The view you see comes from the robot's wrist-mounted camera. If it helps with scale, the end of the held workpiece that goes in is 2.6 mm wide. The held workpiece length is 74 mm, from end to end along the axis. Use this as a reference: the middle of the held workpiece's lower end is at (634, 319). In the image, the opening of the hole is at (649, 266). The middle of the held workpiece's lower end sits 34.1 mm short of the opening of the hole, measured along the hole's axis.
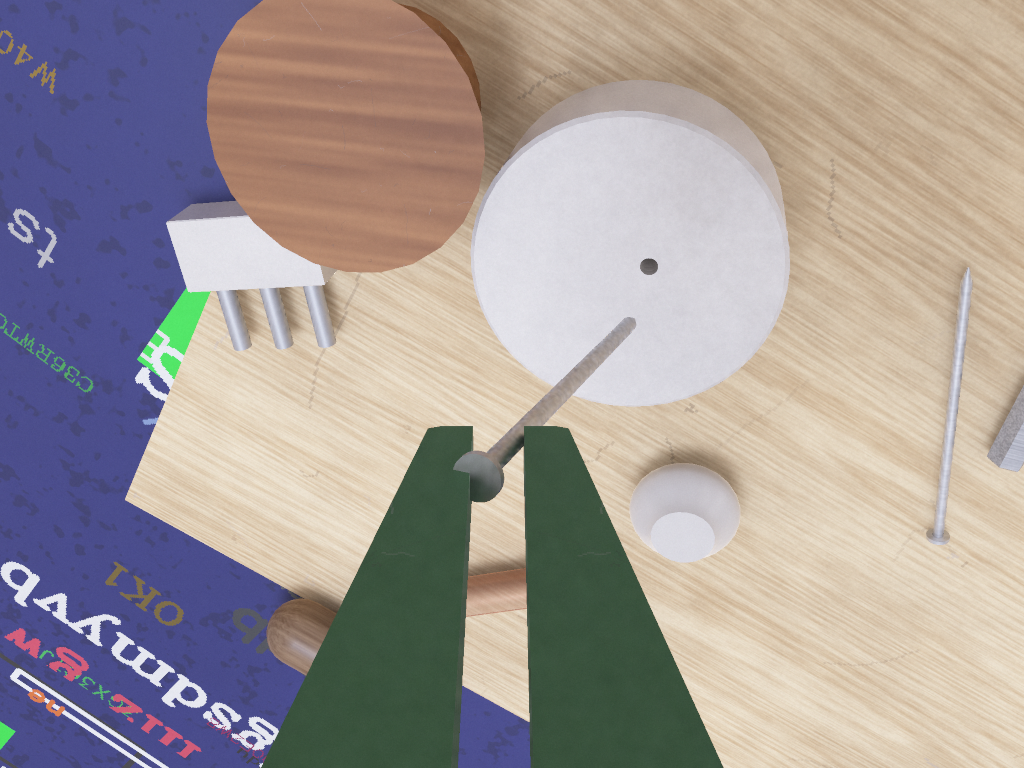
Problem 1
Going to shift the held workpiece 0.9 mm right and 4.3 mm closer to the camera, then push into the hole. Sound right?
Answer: No. That move goes the wrong way. Tilt the held workpiece's back end 10 deg right and 11 deg farther from the camera, pivoting on its leading end. Move the held workpiece 0.9 mm right and 4.3 mm farther from the camera. Then push it straight in.
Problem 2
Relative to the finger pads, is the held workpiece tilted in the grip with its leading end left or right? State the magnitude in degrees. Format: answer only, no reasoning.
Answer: 20 deg right
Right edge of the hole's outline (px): (658, 268)
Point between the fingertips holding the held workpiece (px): (498, 443)
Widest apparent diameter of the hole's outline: 18 px
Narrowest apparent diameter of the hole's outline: 17 px
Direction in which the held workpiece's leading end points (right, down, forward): [0.34, -0.29, 0.90]
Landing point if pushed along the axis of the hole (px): (648, 246)
